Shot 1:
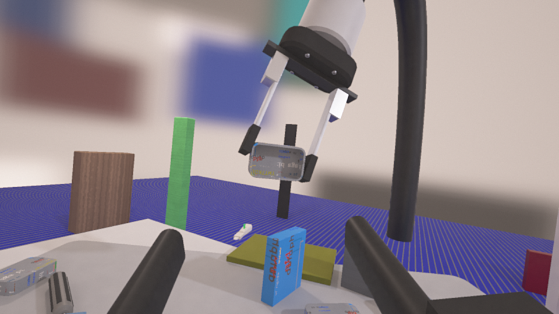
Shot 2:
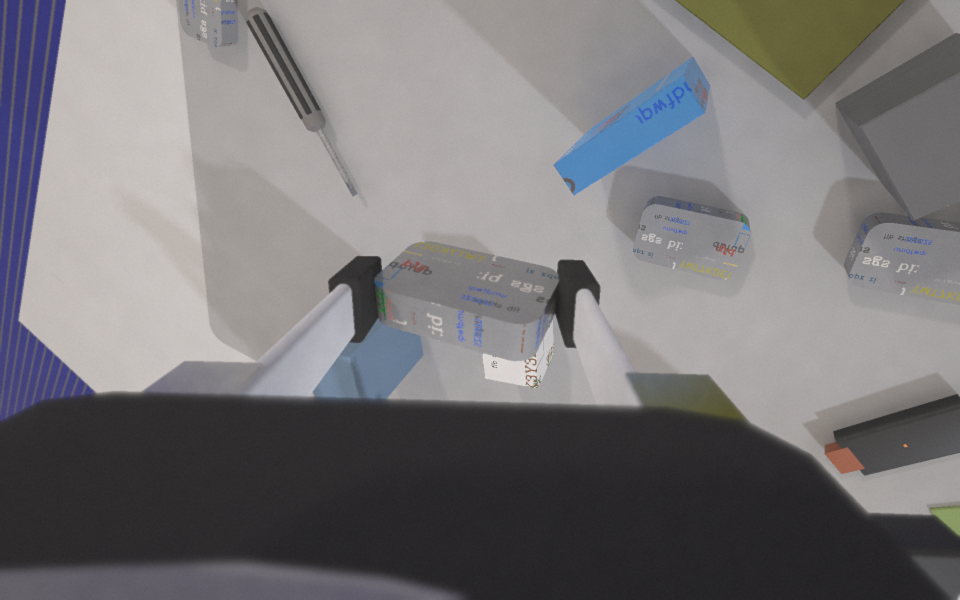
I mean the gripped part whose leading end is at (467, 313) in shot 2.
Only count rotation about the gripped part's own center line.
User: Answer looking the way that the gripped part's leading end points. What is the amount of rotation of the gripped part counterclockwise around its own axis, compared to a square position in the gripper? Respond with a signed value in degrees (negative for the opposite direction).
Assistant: -20
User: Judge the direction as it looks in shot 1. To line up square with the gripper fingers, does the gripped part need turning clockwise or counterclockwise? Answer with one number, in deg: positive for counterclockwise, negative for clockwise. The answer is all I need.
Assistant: -20
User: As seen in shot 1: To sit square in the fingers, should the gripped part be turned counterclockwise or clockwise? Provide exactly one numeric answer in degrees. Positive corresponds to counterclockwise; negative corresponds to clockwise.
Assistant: -20
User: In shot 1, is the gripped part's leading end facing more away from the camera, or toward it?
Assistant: Toward
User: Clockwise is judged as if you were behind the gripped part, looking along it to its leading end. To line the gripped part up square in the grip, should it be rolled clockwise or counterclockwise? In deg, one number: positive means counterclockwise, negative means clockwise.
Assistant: 20
